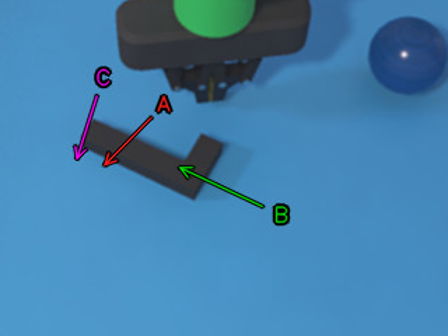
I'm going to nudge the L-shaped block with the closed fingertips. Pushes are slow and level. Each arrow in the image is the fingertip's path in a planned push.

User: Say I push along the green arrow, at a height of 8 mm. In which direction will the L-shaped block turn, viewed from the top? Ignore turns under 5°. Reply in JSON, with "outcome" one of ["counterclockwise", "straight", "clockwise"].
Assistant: {"outcome": "straight"}

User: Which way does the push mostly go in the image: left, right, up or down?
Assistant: left

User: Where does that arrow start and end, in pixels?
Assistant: From [262, 206] to [180, 167]
